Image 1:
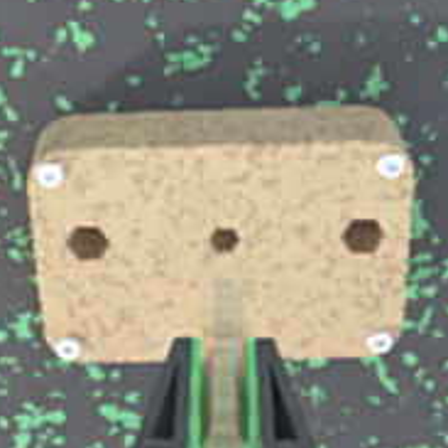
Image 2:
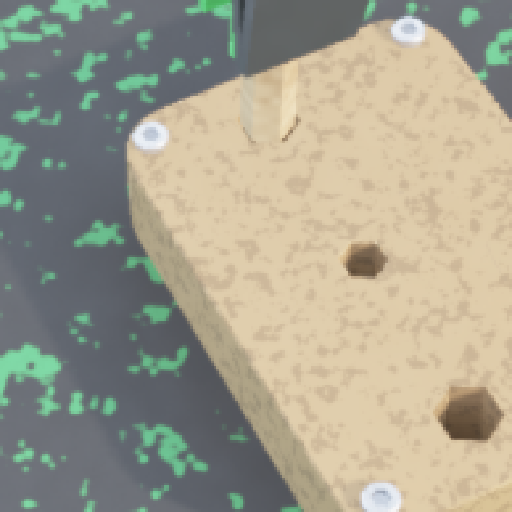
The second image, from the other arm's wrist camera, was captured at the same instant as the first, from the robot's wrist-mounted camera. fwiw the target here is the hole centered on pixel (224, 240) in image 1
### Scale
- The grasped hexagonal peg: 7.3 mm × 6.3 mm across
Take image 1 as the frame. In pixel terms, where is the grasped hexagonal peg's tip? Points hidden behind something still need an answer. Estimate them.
x=223, y=291
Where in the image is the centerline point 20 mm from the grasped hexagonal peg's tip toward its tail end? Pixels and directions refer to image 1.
x=223, y=366
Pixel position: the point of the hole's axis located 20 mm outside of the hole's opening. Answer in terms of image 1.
x=228, y=292
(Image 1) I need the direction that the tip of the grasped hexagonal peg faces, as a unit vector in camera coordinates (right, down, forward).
[0.05, -0.45, 0.89]
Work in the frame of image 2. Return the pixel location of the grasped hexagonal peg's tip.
x=266, y=124
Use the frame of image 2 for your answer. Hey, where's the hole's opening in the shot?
x=363, y=259
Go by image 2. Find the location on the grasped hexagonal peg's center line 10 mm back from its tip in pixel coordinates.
x=269, y=75
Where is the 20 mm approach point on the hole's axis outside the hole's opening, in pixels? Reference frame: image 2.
x=369, y=178
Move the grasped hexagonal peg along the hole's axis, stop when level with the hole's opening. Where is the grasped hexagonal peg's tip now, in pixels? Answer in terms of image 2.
x=265, y=311
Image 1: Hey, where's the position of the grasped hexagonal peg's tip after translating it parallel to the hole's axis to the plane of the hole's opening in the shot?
x=216, y=171
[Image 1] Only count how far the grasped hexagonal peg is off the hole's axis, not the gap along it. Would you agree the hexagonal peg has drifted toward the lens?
Yes
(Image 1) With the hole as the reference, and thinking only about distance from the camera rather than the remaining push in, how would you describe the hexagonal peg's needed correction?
Further from the camera
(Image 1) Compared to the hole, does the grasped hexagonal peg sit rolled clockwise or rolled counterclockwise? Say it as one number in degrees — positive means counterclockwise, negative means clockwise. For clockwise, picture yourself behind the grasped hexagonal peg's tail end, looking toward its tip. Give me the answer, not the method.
-0.8
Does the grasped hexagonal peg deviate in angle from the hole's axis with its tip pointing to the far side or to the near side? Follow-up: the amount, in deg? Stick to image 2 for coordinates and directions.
1.1° to the far side
